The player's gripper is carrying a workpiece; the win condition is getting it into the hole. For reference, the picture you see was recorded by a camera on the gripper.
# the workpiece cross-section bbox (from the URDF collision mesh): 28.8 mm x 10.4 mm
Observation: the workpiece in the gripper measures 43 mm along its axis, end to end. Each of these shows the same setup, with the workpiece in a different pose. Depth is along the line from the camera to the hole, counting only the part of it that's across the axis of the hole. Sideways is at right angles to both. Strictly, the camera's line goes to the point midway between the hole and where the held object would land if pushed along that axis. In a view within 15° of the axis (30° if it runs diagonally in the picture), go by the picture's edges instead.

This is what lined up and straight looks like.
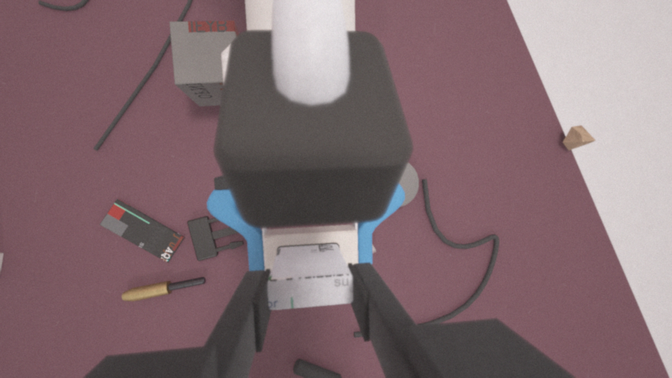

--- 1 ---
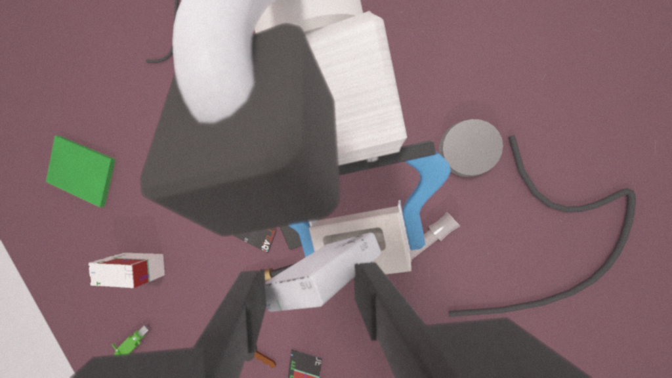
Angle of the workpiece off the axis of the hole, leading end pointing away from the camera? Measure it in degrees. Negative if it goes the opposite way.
-14
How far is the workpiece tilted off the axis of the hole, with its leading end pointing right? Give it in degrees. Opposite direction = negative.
16
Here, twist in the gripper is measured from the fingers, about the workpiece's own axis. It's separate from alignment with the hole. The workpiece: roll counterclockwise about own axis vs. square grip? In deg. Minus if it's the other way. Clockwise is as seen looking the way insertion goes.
25
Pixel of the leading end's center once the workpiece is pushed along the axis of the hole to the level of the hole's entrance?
(354, 243)

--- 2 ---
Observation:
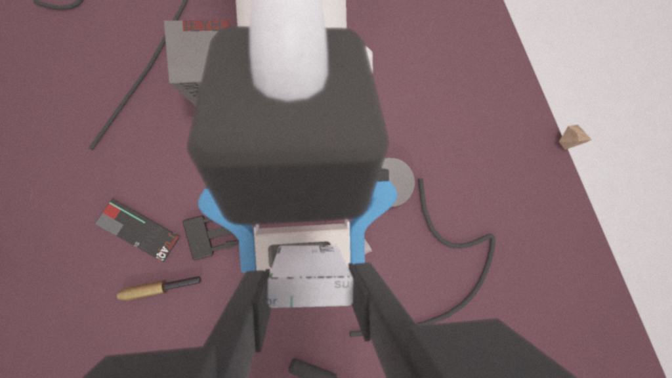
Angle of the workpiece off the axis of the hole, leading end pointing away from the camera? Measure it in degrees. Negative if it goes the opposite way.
0
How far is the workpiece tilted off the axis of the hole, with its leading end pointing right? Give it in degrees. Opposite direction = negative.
0
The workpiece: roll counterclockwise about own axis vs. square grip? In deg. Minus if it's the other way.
-3
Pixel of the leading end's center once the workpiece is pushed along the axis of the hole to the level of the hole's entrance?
(308, 255)

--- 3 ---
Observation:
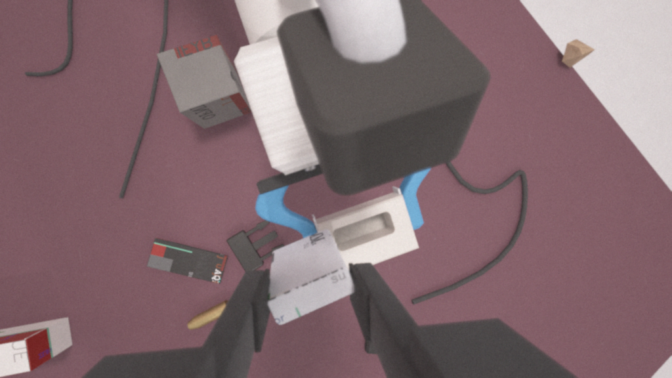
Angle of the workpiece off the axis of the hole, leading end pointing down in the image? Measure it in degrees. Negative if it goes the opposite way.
-7
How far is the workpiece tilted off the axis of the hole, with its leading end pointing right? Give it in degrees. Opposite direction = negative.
-4
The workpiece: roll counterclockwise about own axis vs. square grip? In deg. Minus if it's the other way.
19
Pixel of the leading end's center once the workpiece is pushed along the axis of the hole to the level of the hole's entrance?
(304, 247)

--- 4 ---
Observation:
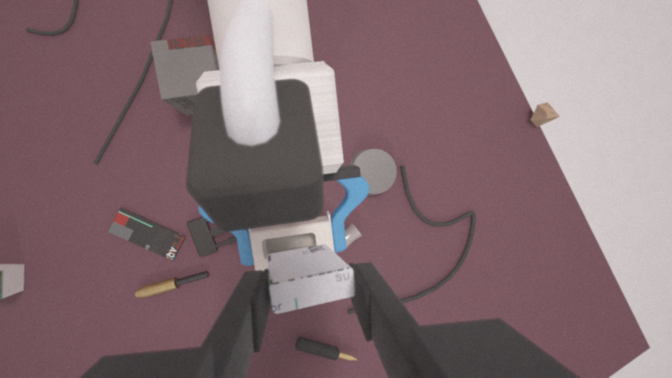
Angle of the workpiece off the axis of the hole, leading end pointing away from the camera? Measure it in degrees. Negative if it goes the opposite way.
5
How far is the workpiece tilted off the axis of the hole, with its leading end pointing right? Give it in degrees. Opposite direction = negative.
-7
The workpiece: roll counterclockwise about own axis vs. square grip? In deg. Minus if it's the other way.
5
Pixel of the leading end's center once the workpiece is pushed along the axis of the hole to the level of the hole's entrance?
(299, 244)

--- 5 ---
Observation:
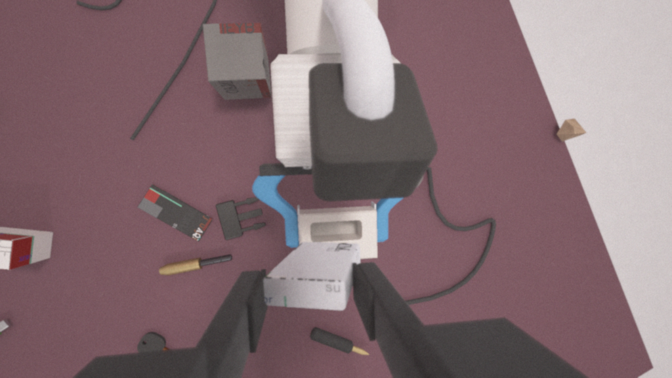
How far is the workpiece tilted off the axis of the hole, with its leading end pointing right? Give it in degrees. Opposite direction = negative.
17
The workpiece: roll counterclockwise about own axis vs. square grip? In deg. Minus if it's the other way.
0
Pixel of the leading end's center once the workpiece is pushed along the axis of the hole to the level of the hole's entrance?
(325, 236)

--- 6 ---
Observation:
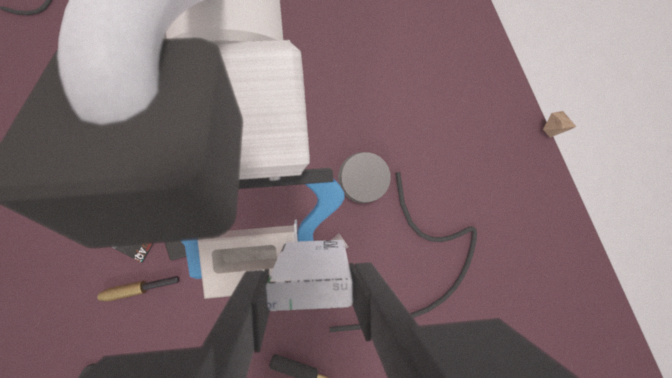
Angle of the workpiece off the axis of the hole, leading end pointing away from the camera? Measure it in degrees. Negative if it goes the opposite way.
-3
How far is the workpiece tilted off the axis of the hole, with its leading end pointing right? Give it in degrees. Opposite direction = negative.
2
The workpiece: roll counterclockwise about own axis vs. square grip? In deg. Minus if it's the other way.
0
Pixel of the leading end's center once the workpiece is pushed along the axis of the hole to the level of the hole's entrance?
(314, 250)

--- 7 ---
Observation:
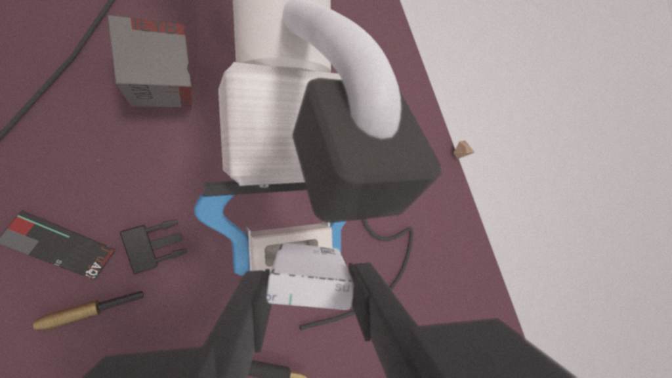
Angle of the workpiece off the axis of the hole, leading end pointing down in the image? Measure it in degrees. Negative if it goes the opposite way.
-1
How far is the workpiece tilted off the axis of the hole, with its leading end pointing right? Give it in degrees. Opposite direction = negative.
18
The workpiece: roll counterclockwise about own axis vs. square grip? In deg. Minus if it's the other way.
-10
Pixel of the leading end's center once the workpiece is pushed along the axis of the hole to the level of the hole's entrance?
(294, 246)
